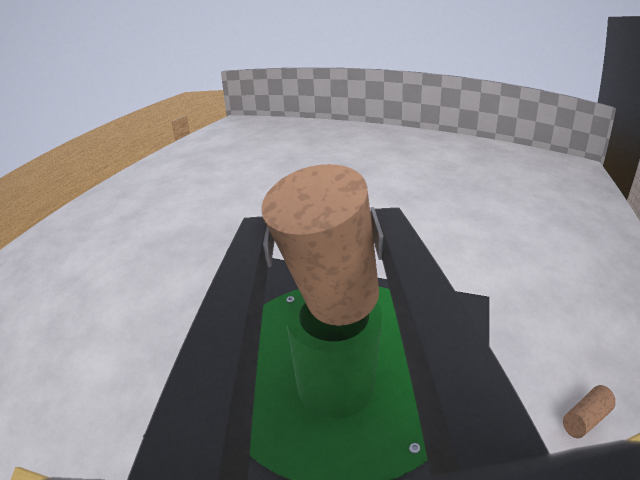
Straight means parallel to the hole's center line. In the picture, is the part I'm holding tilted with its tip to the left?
No
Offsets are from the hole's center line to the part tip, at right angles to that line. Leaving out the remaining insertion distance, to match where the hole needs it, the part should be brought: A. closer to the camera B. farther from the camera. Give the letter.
B
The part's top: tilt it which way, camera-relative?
Away from the camera.
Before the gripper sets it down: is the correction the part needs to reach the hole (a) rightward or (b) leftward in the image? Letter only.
b
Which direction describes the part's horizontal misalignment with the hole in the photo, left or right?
Right
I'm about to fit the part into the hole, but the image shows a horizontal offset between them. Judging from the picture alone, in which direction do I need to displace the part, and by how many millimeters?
Left, 3 mm.
